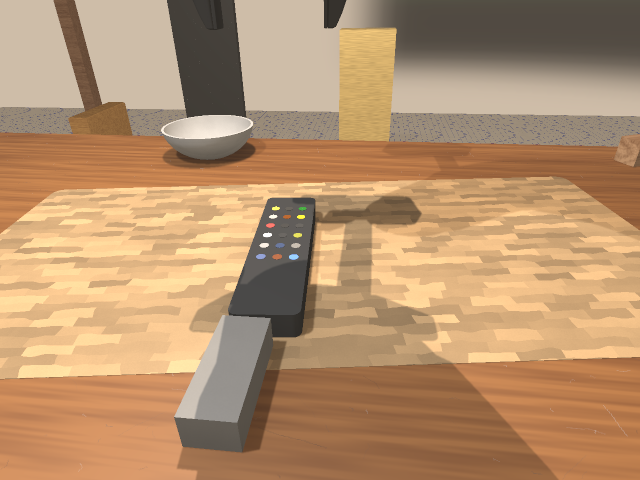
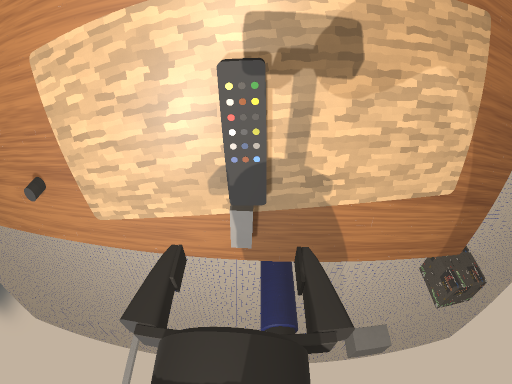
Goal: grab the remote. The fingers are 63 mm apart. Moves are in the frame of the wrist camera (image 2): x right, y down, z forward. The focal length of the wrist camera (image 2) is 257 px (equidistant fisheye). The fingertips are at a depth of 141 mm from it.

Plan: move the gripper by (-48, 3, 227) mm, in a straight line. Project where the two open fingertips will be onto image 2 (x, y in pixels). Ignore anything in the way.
(195, 218) and (238, 218)

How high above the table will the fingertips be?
-13 mm

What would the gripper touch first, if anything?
The plastic block

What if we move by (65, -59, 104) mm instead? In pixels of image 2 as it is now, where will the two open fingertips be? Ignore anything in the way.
(281, 166) and (343, 168)

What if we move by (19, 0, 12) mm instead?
(220, 248) and (323, 248)

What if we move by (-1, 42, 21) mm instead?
(195, 304) and (287, 306)

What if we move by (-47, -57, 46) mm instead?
(142, 163) and (221, 162)

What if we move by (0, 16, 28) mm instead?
(196, 264) and (288, 266)

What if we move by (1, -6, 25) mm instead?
(196, 234) and (291, 235)

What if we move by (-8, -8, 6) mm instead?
(173, 236) and (279, 239)

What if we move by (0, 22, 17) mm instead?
(193, 278) and (290, 280)
